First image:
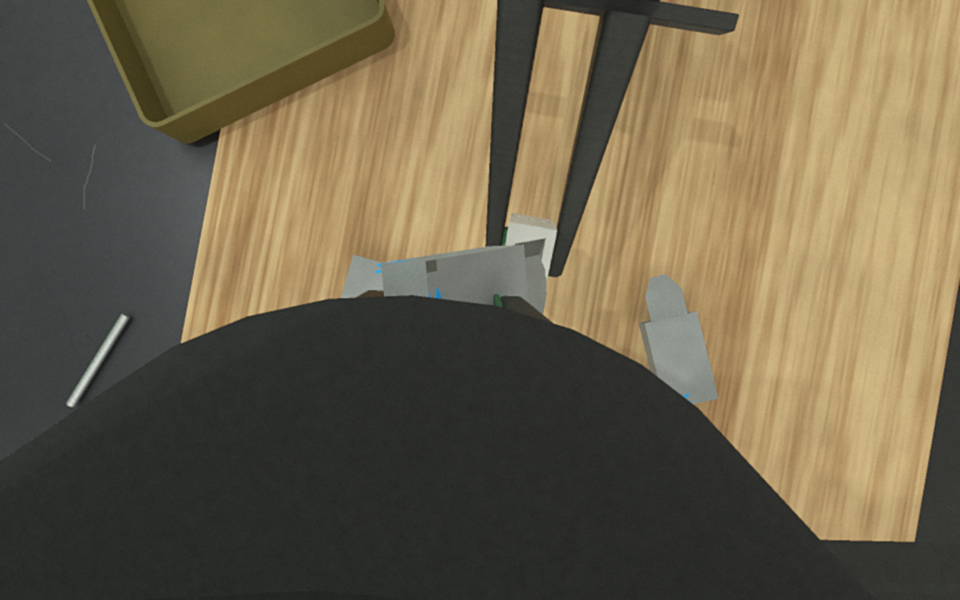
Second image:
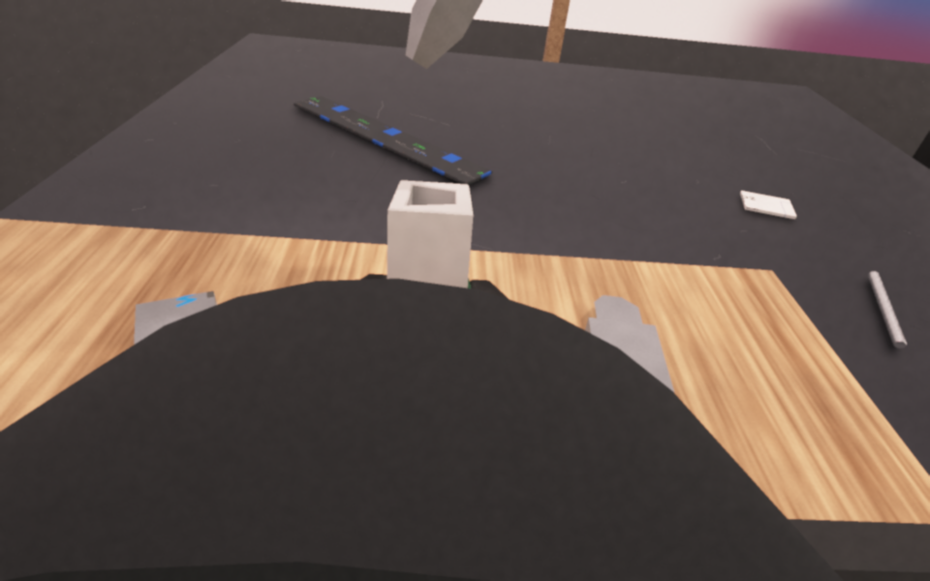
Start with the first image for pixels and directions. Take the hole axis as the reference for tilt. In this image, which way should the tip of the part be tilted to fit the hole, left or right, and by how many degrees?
Left, 28 degrees

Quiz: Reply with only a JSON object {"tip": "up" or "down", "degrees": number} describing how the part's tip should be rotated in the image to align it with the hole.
{"tip": "up", "degrees": 3}

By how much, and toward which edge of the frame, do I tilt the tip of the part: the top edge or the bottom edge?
3° toward the top edge

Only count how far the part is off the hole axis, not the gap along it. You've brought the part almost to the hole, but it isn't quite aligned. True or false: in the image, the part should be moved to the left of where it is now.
True

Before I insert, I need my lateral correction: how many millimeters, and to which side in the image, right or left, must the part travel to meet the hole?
5 mm, left

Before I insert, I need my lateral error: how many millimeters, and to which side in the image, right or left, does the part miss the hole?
5 mm, right

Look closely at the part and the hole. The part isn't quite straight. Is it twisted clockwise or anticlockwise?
anticlockwise

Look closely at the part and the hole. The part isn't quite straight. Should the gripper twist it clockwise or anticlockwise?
clockwise
